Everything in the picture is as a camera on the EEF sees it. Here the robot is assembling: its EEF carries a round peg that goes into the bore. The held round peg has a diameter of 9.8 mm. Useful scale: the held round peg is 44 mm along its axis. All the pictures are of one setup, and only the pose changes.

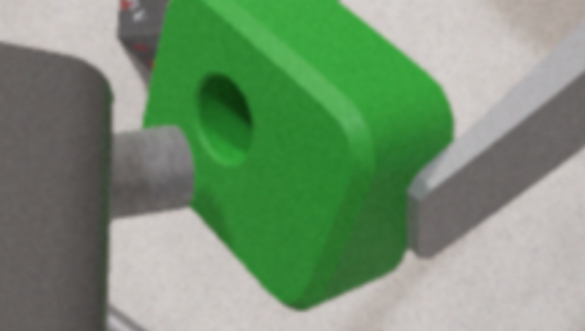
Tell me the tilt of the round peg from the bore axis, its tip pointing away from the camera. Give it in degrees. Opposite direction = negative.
-13
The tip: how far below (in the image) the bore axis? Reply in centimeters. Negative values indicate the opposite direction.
0.40
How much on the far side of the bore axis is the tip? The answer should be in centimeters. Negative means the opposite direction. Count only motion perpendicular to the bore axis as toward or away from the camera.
-0.37
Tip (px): (177,167)
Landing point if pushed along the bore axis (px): (248,146)

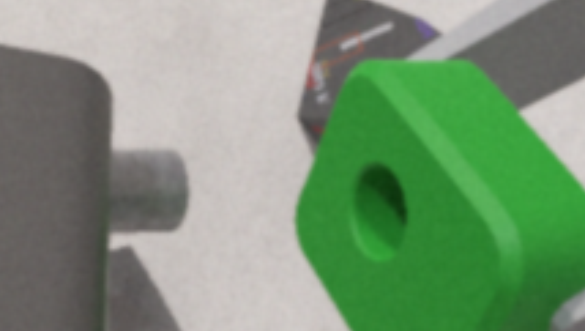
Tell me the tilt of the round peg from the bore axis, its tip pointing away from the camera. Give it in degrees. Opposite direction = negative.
2
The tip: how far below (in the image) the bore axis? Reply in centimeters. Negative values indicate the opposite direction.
-0.45
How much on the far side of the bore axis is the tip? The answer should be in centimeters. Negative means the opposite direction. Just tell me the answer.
0.97
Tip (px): (169,190)
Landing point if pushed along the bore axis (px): (329,178)

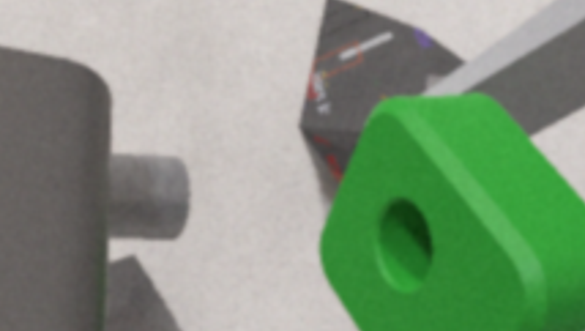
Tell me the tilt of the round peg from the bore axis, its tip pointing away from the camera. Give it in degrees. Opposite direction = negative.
-3
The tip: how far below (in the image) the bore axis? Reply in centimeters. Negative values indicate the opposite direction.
-0.86
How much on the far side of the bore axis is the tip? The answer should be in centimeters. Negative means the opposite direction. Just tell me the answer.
0.54
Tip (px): (173,198)
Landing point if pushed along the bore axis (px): (368,179)

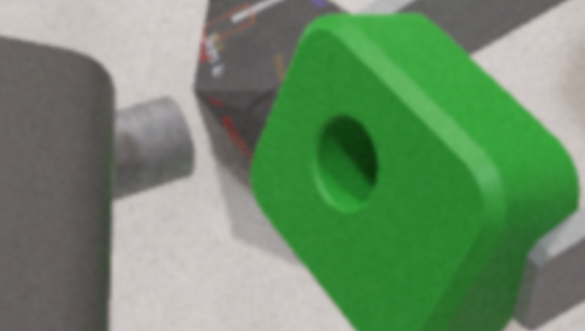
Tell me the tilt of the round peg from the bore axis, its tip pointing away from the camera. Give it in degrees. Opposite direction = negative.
-13
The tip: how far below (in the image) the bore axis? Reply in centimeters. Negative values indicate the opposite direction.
-0.54
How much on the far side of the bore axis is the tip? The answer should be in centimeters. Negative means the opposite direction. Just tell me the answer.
0.62
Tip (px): (176,136)
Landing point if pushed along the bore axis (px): (305,122)
